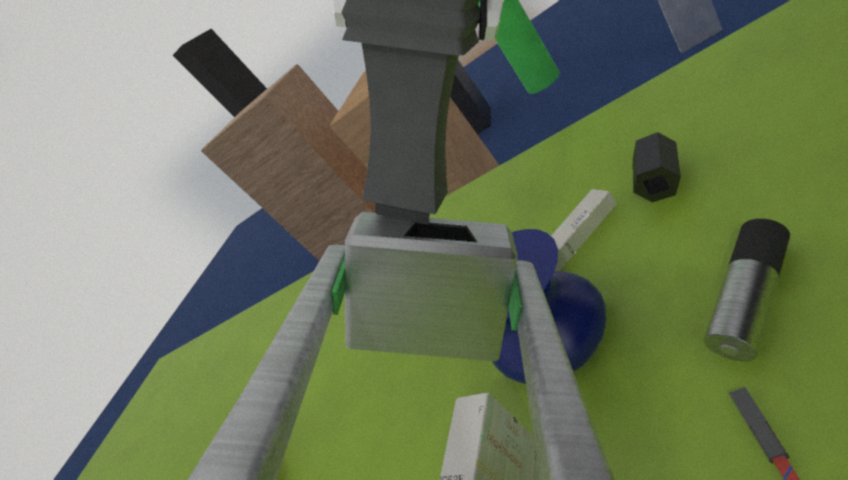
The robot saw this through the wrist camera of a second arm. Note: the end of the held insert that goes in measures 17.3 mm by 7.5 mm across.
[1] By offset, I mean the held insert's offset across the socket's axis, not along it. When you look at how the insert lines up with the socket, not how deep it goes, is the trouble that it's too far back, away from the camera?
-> Yes

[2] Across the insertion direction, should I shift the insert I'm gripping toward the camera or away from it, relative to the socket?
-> I should shift it toward the camera.

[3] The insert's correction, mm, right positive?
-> 11.1 mm

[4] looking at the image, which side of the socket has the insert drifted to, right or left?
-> left

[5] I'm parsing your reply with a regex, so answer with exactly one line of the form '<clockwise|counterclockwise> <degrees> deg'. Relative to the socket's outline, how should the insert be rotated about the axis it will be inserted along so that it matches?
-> counterclockwise 13 deg

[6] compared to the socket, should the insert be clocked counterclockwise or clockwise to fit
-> counterclockwise

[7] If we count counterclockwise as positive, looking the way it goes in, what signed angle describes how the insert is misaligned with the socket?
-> -13°

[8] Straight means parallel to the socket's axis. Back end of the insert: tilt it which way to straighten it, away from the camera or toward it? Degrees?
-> Away from the camera, 6°

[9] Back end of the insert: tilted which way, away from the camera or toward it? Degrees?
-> Toward the camera, 6°
